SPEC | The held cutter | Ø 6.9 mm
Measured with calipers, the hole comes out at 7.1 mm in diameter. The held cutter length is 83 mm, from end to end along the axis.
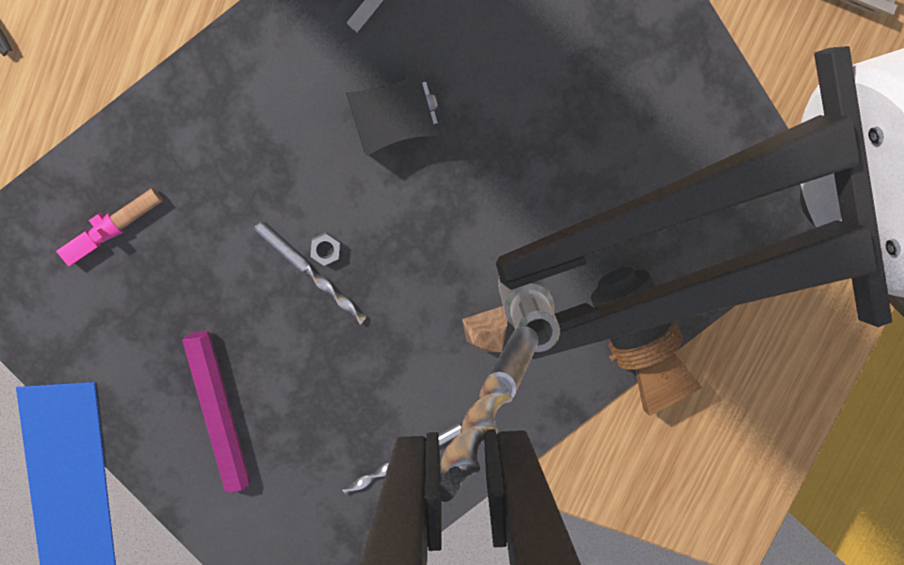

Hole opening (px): (538, 332)
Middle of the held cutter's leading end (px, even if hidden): (525, 338)
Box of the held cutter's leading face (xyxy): [514, 328, 536, 349]
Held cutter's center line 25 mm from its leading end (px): (509, 370)
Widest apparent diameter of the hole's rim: 28 px
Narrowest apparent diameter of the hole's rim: 27 px
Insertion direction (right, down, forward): [-0.01, -0.24, 0.97]
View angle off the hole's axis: 18°
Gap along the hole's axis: 1.3 mm
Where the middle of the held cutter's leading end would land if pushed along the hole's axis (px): (524, 337)
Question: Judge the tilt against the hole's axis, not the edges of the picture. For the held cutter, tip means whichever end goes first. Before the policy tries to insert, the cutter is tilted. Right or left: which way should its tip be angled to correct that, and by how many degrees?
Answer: Left, 13 degrees
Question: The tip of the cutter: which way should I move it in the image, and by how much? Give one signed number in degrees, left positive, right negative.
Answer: 13°
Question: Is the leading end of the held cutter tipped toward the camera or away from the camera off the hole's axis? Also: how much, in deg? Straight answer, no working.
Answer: 5° away
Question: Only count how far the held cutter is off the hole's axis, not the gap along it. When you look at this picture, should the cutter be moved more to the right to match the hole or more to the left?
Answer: right
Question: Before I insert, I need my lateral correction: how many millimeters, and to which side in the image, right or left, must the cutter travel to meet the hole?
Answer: 3.8 mm, right
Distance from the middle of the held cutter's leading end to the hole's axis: 3.8 mm
